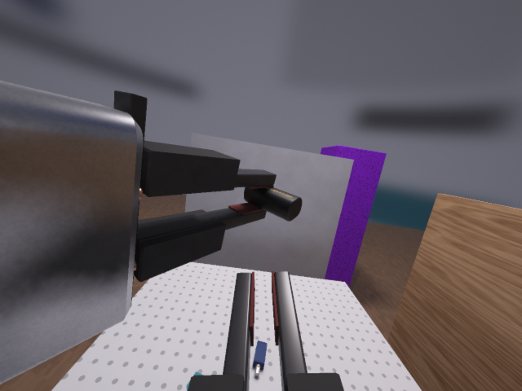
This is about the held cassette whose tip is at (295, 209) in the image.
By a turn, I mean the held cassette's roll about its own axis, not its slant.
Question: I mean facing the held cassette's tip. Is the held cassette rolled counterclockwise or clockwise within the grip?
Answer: Counterclockwise
